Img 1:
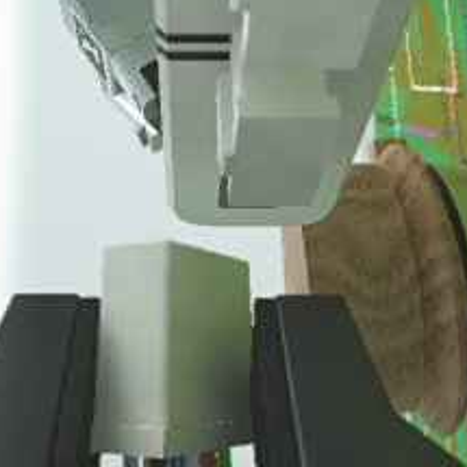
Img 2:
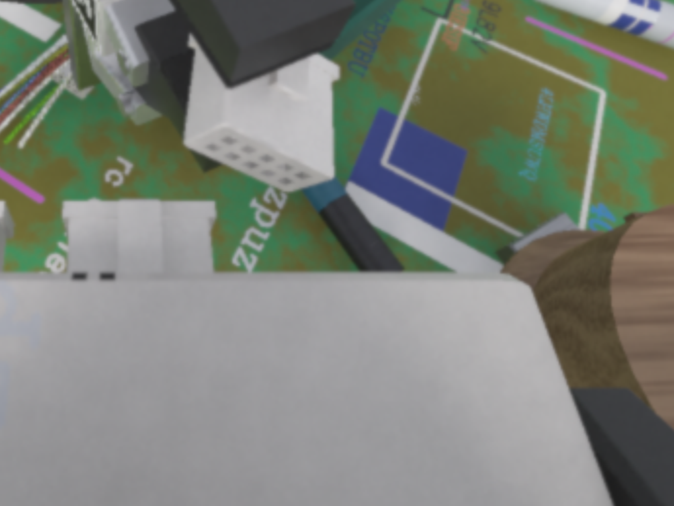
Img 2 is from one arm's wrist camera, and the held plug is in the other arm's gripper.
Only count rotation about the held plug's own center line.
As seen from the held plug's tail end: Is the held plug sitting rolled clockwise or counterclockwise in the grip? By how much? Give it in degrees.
counterclockwise, 31°
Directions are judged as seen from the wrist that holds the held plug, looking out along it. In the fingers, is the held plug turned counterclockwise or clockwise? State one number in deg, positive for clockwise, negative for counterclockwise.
-31
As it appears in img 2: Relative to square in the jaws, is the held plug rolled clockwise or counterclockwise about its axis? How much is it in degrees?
clockwise, 31°
